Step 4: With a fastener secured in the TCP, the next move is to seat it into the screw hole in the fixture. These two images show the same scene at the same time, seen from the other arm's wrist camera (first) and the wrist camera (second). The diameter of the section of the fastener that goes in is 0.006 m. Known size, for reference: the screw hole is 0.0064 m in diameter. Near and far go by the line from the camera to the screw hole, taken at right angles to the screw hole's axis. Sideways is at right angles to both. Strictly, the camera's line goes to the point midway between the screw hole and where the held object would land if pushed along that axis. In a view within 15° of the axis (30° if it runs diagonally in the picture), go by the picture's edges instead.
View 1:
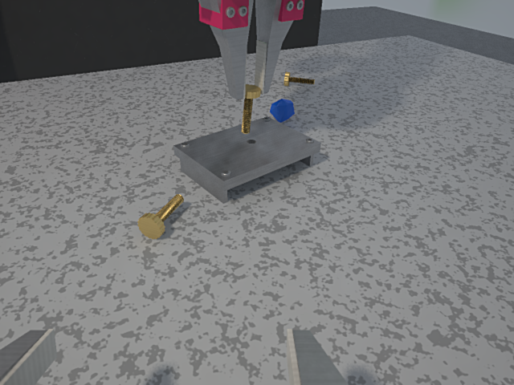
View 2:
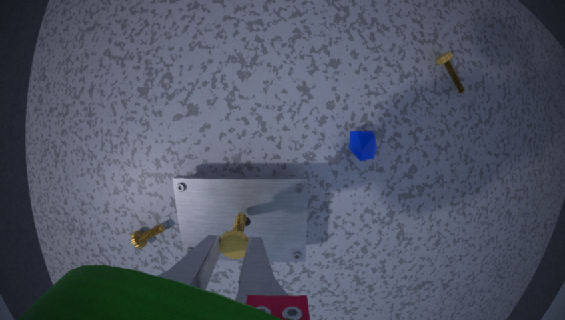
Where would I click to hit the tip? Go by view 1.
[245, 131]

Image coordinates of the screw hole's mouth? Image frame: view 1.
[251, 141]

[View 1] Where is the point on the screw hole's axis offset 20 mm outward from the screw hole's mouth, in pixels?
[252, 113]

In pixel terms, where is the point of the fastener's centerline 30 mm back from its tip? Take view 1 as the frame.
[249, 89]

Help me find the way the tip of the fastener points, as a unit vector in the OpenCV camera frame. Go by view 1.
[-0.10, 0.82, 0.57]

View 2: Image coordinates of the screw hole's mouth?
[245, 221]

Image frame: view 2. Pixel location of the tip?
[241, 217]

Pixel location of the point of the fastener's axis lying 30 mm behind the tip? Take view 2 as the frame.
[233, 246]

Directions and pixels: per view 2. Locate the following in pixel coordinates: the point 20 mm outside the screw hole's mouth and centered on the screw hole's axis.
[239, 237]

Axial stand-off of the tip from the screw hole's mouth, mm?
5.5 mm

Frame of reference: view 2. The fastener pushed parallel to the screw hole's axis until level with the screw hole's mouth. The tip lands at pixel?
[242, 213]

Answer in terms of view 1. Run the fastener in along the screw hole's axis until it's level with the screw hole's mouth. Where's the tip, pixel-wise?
[245, 139]

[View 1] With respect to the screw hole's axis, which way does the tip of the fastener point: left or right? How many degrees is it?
left, 4°

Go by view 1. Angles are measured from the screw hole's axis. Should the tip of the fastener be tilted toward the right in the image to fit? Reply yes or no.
yes

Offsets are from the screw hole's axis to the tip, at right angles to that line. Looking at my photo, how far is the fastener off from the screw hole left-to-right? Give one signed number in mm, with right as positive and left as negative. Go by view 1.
-4.3 mm

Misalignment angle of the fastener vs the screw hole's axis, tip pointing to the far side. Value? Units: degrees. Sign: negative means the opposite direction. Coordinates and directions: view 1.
+1

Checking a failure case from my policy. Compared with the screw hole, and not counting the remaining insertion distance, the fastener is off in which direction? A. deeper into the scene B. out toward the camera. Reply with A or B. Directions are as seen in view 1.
A

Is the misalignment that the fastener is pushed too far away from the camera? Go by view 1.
Yes
